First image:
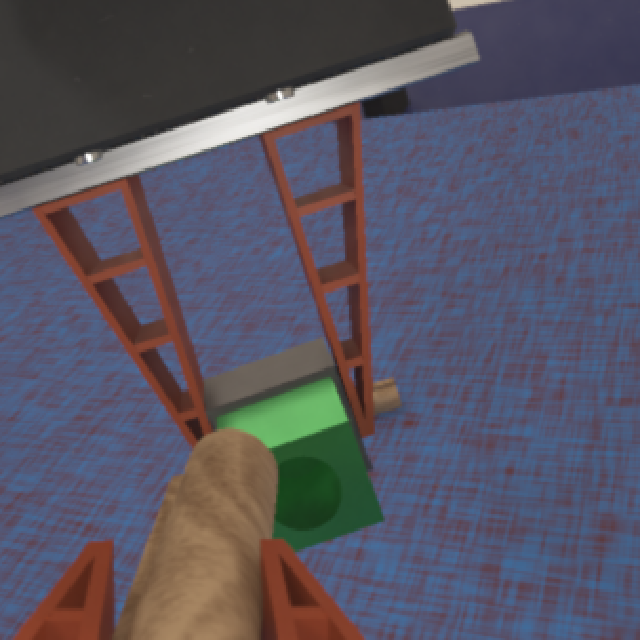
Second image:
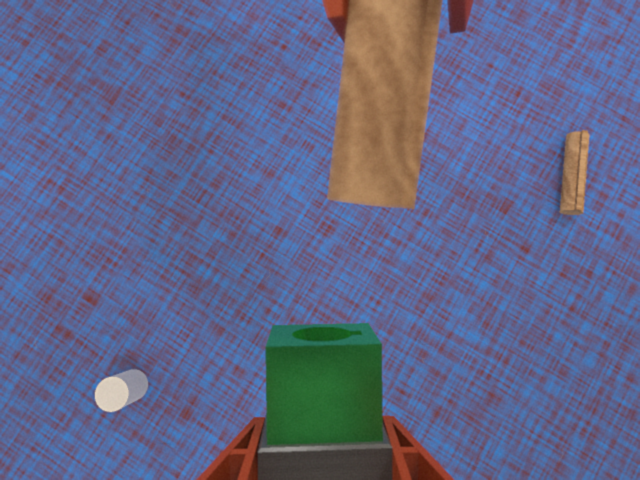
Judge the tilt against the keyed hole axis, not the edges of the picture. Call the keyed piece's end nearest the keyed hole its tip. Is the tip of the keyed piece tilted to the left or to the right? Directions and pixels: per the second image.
The tip is tilted to the left.
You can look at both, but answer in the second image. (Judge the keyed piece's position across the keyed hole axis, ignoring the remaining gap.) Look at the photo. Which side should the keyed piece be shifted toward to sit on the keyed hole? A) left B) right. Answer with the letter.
A
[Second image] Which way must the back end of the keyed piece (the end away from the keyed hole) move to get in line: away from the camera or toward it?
Away from the camera
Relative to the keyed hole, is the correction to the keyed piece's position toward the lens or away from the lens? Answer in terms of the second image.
Away from the lens
